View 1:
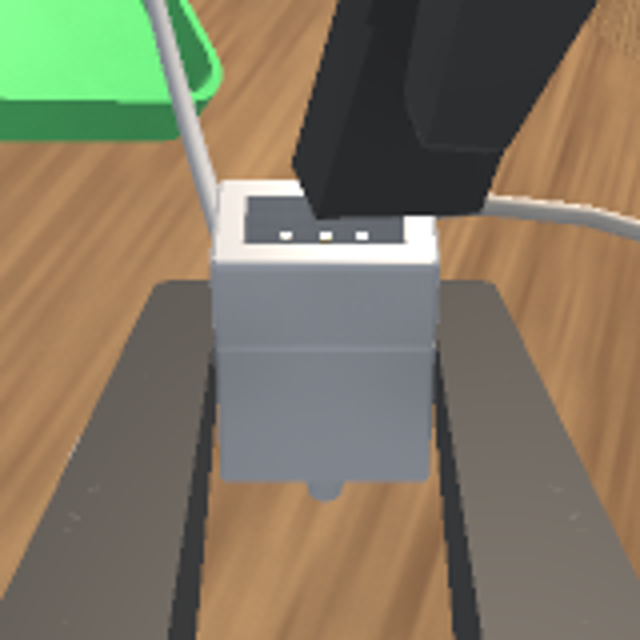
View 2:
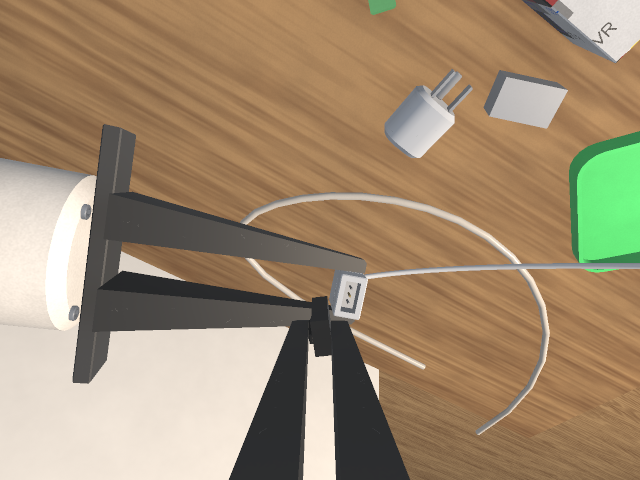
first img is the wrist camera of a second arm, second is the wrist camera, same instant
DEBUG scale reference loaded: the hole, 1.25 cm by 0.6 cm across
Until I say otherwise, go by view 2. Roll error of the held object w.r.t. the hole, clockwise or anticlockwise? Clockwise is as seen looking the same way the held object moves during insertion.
anticlockwise

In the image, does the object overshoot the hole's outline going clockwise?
No.

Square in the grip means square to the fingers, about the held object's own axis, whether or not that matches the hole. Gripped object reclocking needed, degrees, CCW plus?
-7°

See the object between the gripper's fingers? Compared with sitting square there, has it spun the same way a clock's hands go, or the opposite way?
It has spun the opposite way to a clock's hands, by 7°.

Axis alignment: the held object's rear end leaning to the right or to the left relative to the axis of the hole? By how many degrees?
7 degrees left

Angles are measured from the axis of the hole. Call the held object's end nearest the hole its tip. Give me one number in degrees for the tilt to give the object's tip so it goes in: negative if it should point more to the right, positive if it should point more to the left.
+7°

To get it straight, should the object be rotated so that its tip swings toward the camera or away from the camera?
Away from the camera

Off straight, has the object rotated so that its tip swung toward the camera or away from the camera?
Toward the camera

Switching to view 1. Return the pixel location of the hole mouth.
(324, 219)

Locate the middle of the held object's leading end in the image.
(384, 193)

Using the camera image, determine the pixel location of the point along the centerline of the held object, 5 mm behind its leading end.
(404, 134)

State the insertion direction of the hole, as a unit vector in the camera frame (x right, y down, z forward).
[0.00, 0.85, 0.53]

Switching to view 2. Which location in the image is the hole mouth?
(350, 297)

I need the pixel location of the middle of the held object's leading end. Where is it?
(321, 310)

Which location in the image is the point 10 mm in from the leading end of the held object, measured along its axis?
(321, 326)

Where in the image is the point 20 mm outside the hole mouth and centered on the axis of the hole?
(358, 312)

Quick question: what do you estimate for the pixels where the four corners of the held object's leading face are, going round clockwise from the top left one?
(312, 297), (327, 295), (331, 324), (316, 325)

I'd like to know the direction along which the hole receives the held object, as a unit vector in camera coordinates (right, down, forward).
[-0.05, -0.14, 0.99]

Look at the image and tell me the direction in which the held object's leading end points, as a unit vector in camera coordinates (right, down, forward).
[0.00, -0.36, 0.93]

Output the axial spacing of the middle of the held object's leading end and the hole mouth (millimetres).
11.5

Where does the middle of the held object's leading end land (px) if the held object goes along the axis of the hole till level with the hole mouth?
(320, 302)

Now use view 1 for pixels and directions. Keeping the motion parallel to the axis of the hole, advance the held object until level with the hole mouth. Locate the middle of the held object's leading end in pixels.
(381, 321)
